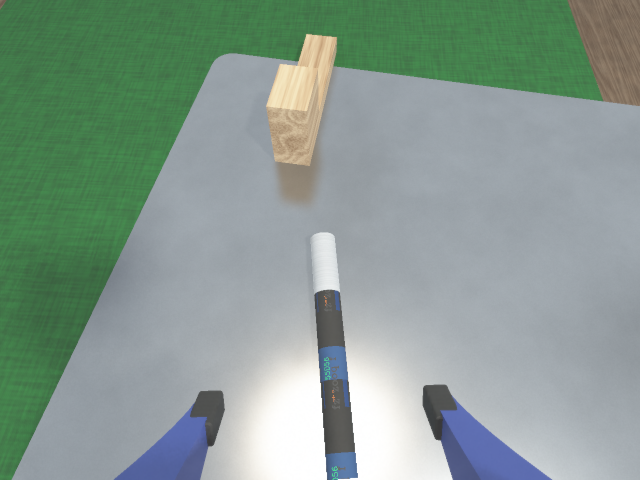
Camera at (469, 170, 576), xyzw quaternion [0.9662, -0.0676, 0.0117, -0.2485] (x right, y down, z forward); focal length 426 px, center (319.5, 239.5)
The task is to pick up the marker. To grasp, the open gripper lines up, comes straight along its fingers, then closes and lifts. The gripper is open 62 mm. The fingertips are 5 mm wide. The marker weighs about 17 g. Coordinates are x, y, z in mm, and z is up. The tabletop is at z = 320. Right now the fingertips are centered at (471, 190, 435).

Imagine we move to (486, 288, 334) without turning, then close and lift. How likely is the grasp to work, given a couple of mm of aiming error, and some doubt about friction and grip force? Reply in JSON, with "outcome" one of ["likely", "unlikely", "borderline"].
{"outcome": "borderline"}
